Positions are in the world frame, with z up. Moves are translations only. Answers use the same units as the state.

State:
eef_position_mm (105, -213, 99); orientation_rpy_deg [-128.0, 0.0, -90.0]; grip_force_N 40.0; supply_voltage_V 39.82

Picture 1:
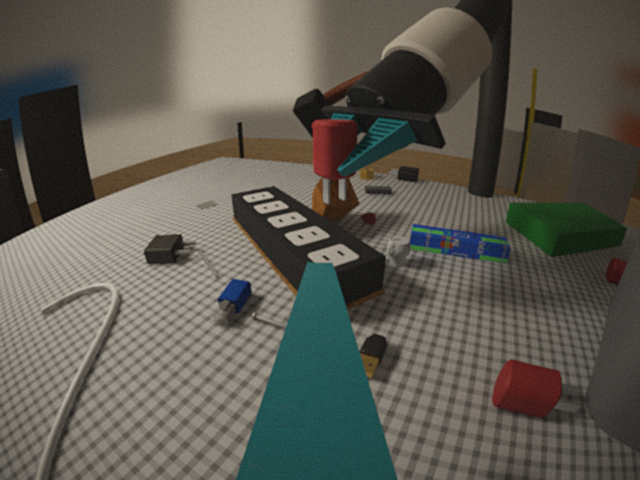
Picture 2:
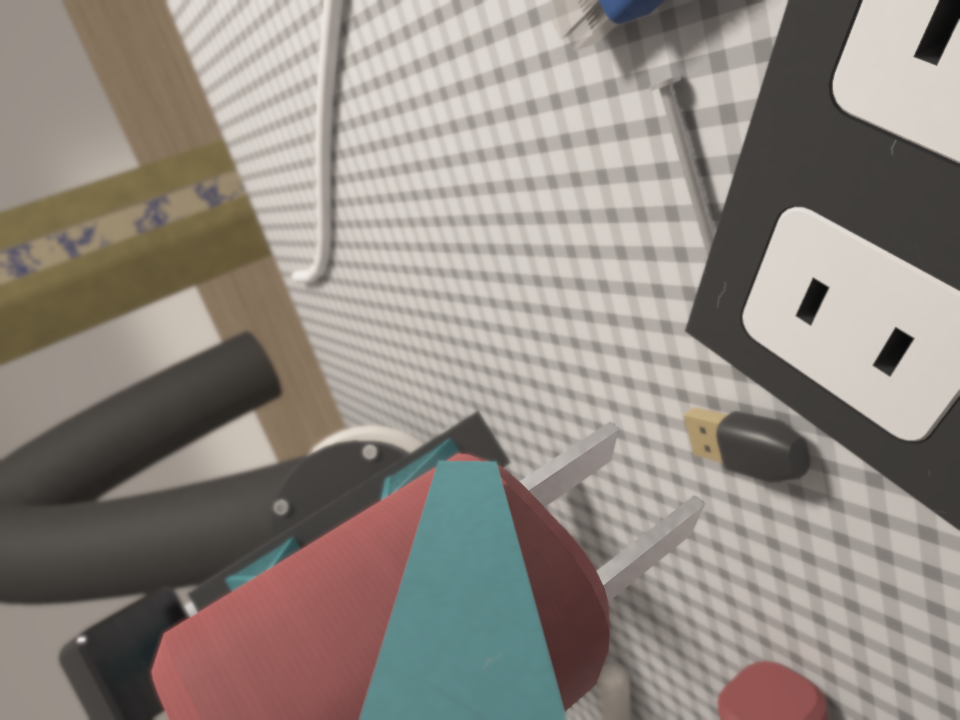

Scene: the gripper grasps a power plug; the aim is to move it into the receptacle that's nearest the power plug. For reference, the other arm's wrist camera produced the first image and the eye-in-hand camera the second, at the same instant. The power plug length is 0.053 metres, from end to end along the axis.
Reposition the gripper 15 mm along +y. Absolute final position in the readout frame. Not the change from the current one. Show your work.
Now at (105, -213, 99)
Move by (0, 15, 0)
x: 105 + 0 = 105
y: -213 + 15 = -198
z: 99 + 0 = 99
=> (105, -198, 99)
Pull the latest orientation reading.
[-128.0, 0.0, -90.0]
